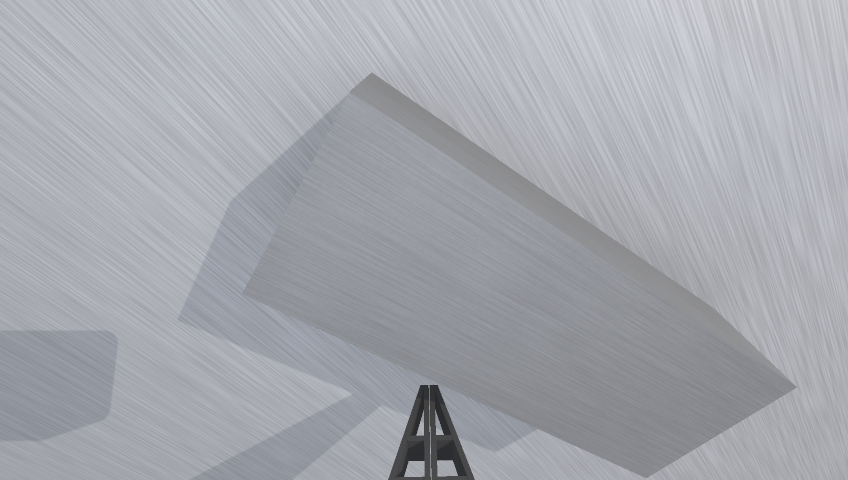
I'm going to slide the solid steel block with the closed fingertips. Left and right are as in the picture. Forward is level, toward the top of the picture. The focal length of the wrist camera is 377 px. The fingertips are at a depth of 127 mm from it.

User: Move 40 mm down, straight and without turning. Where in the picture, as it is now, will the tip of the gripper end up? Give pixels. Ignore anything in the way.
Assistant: [427, 315]

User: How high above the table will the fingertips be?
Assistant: -25 mm

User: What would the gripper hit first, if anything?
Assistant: The table
